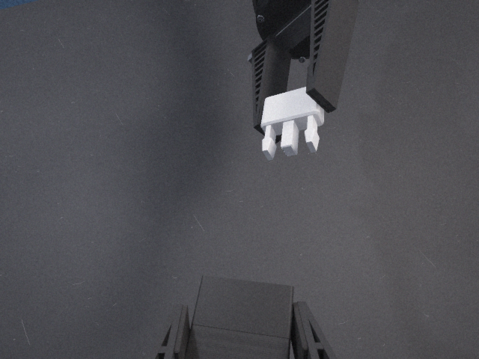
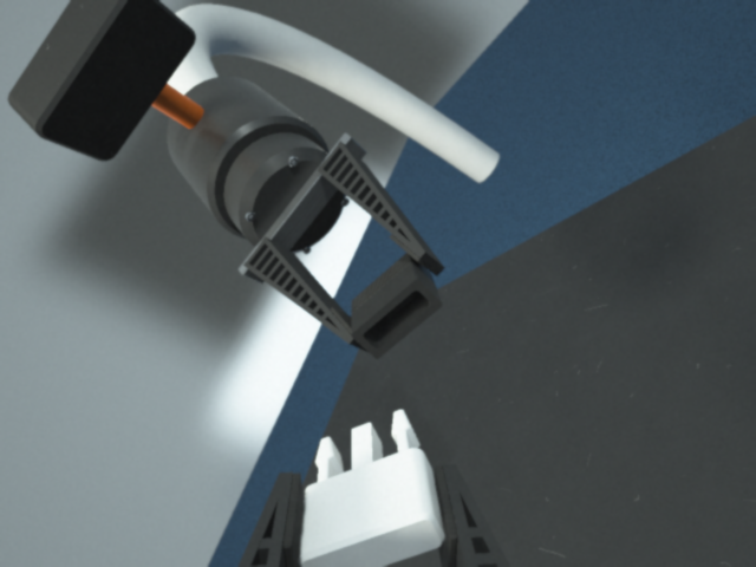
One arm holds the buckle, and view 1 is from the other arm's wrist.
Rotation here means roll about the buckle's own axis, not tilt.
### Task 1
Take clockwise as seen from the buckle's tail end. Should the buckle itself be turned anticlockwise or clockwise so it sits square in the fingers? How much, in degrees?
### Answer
22° clockwise
